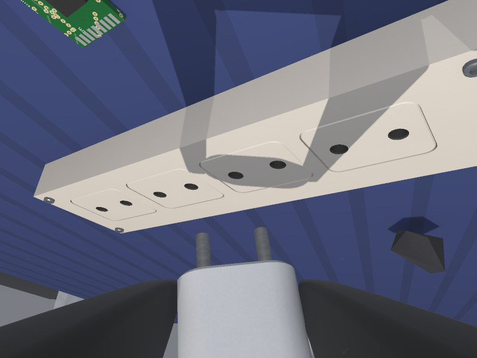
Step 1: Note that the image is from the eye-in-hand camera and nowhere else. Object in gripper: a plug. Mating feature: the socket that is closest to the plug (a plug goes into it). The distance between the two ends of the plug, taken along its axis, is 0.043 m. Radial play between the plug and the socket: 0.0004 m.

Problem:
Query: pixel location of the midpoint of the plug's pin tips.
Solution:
[231, 231]
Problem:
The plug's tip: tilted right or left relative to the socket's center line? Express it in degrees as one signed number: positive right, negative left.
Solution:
-11
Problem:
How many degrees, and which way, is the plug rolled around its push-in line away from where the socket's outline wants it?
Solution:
35° clockwise.
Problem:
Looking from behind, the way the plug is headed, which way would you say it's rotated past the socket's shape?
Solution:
Clockwise.
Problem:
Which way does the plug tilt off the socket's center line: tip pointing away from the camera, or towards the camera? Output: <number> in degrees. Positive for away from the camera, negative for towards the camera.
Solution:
9
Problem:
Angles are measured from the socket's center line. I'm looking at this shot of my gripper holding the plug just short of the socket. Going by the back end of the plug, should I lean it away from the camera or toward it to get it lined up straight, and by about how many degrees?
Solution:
Away from the camera, 9°
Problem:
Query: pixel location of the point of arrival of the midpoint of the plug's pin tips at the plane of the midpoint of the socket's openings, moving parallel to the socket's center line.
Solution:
[239, 157]
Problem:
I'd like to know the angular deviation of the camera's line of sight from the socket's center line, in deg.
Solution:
61
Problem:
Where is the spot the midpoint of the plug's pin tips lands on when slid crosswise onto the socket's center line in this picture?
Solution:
[249, 241]
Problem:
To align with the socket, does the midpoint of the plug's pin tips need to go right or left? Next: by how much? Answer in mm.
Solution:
6.5 mm right
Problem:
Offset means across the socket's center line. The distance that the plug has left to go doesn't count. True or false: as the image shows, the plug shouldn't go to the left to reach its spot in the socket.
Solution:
True
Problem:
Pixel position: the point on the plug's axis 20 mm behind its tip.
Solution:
[237, 291]
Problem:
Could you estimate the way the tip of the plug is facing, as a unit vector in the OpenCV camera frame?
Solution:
[-0.10, -0.81, 0.58]
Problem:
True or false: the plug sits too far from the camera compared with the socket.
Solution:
False
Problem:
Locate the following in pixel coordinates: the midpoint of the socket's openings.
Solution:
[256, 170]
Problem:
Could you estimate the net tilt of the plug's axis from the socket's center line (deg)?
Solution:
14
